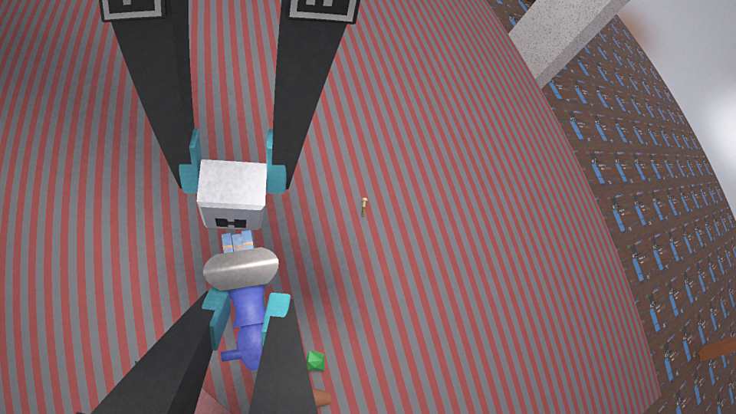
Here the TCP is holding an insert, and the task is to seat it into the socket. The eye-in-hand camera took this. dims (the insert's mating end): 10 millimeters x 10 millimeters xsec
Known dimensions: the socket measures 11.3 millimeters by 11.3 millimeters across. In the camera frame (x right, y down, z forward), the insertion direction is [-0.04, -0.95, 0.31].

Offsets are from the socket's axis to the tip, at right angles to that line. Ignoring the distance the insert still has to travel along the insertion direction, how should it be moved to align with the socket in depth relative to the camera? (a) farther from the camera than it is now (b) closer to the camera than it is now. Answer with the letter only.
a

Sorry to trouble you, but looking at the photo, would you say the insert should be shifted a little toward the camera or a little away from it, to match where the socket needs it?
away

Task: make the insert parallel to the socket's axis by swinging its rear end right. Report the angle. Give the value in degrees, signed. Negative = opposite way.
-11

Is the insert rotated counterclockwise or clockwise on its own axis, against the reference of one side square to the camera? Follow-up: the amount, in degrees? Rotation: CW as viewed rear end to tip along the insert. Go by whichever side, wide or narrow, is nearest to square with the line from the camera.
counterclockwise, 4°

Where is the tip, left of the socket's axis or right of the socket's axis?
right

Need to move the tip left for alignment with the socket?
yes

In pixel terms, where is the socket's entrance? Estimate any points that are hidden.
[231, 223]

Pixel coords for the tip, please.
[237, 235]

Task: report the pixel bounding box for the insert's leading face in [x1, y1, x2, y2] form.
[222, 230, 251, 240]

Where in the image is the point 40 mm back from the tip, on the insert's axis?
[258, 352]

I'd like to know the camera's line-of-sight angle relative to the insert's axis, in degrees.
76°

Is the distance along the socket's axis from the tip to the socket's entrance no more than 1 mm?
no

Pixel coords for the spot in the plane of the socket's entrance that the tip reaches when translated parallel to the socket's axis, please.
[238, 217]

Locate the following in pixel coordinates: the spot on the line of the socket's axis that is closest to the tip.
[230, 240]

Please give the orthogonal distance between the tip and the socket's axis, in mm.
8.5 mm
